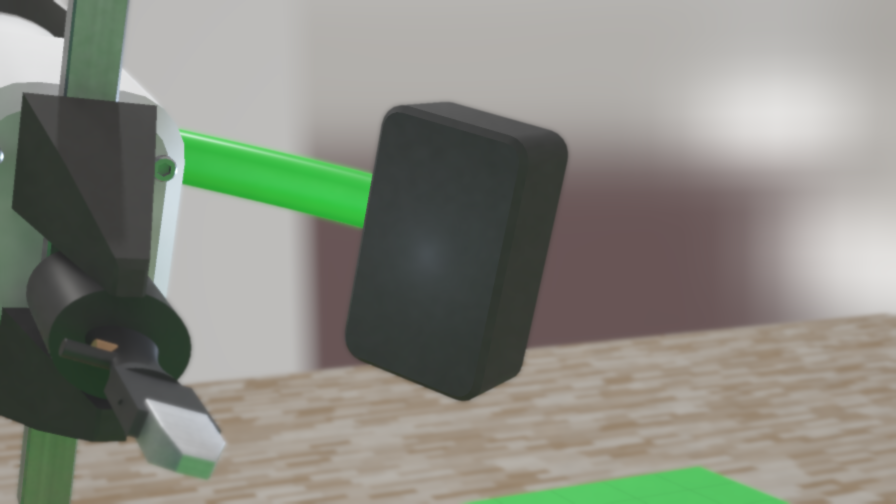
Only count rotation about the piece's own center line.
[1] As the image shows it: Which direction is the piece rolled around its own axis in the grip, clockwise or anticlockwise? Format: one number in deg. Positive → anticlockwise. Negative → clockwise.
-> -16

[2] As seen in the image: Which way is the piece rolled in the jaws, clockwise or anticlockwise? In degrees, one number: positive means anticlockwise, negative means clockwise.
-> -16
